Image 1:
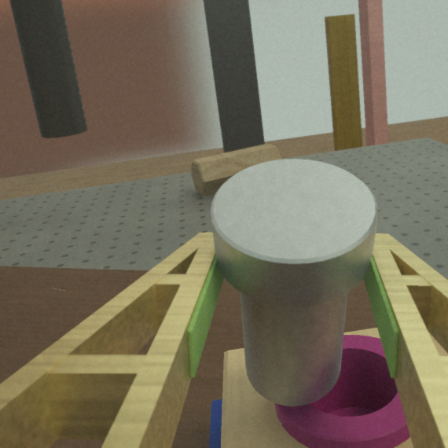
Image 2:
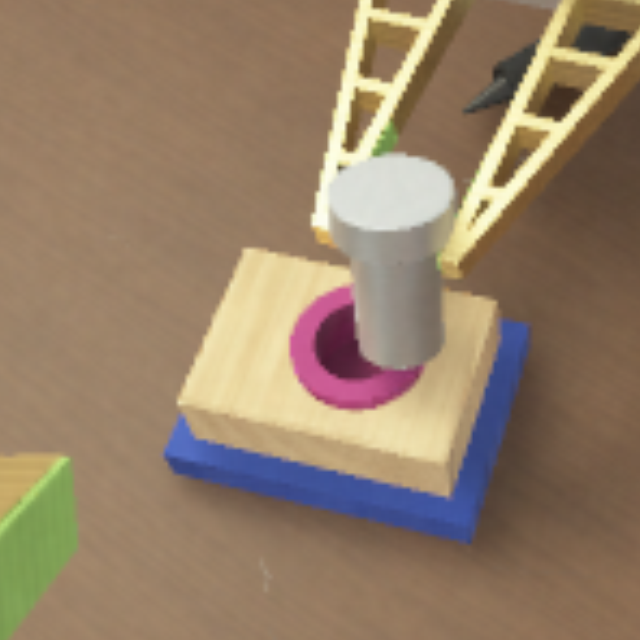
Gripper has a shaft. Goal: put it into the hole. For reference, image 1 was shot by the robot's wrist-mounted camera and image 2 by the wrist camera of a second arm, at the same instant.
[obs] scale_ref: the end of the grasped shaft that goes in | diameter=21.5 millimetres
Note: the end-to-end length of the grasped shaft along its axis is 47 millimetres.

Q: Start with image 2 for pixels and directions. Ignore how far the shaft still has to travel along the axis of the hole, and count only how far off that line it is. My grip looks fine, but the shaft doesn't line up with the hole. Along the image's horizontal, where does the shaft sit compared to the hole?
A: To the right of it.
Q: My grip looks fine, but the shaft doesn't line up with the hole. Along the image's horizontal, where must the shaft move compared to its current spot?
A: To the left of it.
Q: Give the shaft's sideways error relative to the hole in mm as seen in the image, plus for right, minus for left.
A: +10.3 mm
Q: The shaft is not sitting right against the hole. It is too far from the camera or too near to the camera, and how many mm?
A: Too near to the camera, by 7.1 mm.
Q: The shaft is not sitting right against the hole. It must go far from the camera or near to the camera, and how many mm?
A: Far from the camera, by 7.1 mm.
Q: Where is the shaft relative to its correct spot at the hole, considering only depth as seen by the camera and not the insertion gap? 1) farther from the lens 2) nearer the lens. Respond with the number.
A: 2
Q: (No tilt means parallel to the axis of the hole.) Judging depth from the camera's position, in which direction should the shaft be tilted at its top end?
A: Toward the camera's position
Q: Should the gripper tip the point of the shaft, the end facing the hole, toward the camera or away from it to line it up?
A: Away from it
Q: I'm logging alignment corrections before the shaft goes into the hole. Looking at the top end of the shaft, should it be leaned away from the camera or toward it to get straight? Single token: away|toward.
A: toward
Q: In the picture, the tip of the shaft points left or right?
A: left
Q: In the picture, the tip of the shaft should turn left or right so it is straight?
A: right
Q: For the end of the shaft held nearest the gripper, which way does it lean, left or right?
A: right
